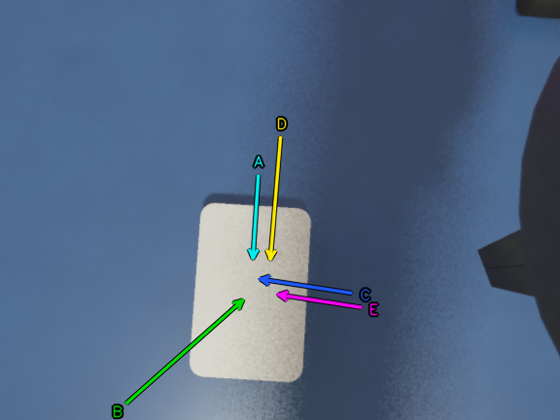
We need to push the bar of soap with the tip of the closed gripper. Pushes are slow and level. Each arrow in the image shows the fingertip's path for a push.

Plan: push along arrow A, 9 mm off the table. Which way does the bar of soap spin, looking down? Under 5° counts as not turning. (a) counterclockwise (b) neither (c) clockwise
b
